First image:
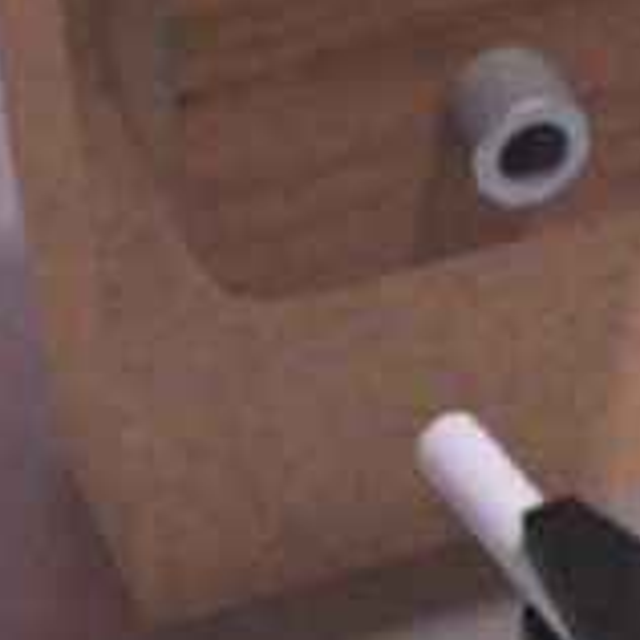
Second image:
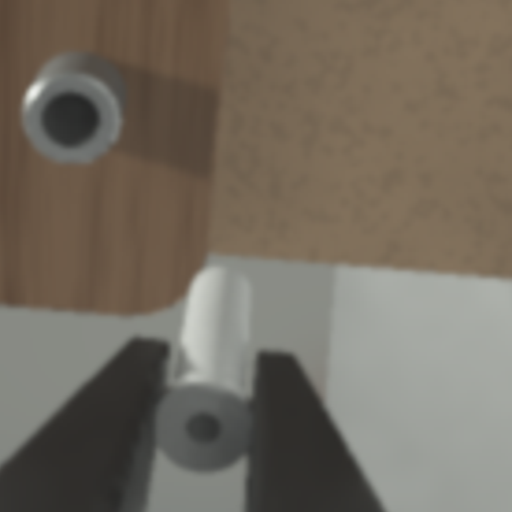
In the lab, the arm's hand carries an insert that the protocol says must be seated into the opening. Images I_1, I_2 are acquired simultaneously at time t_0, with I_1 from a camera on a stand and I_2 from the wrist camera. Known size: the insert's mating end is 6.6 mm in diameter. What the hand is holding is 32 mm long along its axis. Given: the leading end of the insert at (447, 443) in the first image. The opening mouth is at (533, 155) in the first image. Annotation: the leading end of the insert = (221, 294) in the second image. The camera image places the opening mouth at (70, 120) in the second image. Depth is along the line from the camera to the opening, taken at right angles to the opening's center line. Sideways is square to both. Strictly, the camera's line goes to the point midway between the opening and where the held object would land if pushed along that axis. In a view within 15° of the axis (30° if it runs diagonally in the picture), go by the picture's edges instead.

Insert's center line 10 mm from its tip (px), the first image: (502, 509)
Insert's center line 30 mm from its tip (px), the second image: (205, 415)
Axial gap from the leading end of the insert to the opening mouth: 12.8 mm
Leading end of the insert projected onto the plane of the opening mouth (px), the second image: (223, 243)
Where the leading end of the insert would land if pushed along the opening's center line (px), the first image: (395, 354)

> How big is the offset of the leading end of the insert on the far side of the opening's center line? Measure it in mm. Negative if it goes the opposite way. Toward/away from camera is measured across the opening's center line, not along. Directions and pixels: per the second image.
11.7

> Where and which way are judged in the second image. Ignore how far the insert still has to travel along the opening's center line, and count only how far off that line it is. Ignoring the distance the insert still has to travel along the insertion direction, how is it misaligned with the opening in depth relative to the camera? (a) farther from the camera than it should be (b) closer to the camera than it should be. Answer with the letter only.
a

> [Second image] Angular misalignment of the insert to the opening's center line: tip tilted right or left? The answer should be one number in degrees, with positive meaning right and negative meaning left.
3

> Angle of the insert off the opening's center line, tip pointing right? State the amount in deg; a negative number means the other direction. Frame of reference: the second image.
3

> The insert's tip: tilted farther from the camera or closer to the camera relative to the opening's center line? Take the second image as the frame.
Farther

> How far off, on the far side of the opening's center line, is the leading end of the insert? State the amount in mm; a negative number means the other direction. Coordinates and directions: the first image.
11.5

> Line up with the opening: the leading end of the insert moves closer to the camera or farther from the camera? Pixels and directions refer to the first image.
Closer
